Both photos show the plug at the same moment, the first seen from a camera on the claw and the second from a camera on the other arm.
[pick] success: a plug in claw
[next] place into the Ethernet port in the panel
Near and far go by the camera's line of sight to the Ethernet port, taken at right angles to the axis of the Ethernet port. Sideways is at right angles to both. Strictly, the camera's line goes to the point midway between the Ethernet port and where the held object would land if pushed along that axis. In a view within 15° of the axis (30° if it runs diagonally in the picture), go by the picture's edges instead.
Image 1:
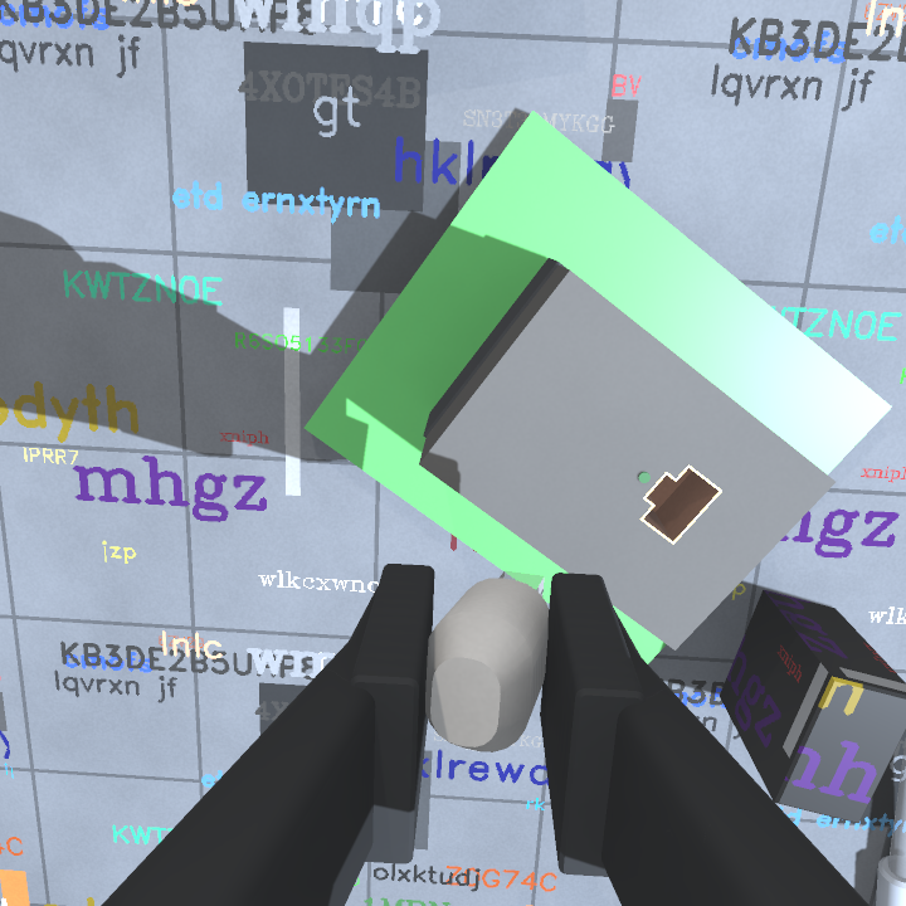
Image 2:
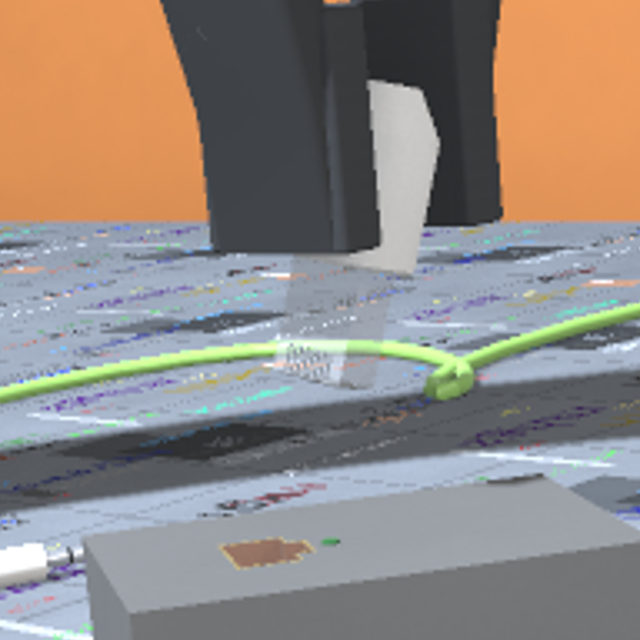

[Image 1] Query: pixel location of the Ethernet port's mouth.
(680, 505)
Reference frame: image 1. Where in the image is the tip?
(521, 607)
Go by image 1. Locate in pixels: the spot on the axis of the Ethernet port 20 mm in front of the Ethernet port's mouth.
(713, 549)
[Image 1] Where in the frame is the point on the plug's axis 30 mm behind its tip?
(480, 676)
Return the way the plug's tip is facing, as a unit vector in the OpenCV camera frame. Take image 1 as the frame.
[0.26, -0.10, 0.96]
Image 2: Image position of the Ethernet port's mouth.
(260, 553)
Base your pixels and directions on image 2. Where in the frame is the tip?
(322, 380)
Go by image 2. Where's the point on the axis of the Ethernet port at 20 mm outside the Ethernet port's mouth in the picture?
(243, 384)
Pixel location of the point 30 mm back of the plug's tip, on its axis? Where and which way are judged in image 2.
(367, 145)
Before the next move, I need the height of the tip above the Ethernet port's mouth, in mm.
15 mm
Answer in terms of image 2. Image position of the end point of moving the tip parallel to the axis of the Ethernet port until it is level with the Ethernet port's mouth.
(332, 492)
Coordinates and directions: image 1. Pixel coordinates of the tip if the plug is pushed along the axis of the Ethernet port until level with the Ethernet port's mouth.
(517, 569)
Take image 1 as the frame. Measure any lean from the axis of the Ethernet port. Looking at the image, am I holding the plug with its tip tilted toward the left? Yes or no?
No
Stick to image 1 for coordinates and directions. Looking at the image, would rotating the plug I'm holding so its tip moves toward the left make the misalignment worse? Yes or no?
No
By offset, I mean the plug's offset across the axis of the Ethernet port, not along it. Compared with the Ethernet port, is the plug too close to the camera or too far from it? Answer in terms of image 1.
Too far
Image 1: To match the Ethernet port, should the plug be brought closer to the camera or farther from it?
Closer
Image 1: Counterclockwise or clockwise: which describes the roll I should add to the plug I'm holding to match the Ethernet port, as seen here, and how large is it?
Clockwise, 34°.
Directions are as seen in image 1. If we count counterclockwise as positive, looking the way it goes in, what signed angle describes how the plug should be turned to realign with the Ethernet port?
-34°
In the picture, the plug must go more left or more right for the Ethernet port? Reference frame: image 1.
More right
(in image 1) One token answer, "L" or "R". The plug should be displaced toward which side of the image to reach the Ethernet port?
R
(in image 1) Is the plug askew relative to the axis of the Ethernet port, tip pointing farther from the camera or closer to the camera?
farther
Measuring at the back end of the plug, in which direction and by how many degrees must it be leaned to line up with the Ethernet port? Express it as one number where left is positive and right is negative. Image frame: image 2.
+16°
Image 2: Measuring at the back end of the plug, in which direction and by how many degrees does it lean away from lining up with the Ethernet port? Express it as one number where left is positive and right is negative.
-16°
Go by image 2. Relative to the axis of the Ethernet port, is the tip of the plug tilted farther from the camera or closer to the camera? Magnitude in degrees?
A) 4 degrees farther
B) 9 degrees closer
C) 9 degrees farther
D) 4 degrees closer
D
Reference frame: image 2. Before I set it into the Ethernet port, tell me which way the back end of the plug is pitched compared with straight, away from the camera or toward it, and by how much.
Away from the camera by 4°
